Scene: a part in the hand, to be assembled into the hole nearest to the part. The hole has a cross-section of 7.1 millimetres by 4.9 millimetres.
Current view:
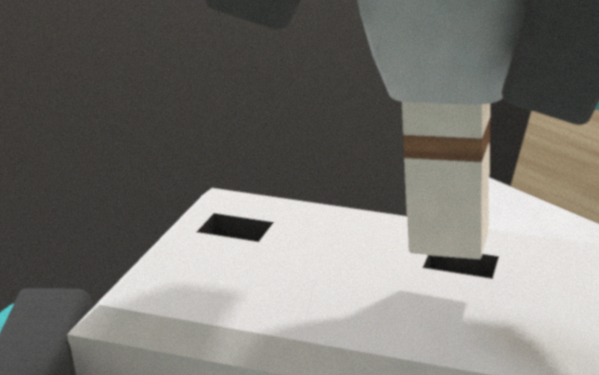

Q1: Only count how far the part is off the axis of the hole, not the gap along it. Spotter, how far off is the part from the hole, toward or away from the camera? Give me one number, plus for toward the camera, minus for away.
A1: +7.2 mm
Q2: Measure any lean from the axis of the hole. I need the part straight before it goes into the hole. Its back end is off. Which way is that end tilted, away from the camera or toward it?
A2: Toward the camera.
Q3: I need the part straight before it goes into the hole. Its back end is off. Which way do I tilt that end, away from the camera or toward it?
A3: Away from the camera.
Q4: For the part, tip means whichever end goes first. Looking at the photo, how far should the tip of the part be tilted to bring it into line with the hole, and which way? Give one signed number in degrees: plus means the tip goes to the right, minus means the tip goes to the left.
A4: -5°
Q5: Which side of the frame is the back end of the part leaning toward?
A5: Left
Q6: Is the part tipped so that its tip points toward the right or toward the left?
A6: Its tip points toward the right.
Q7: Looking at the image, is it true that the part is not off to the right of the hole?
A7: Yes
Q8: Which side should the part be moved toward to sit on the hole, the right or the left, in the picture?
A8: right
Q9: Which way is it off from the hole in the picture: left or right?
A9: Left
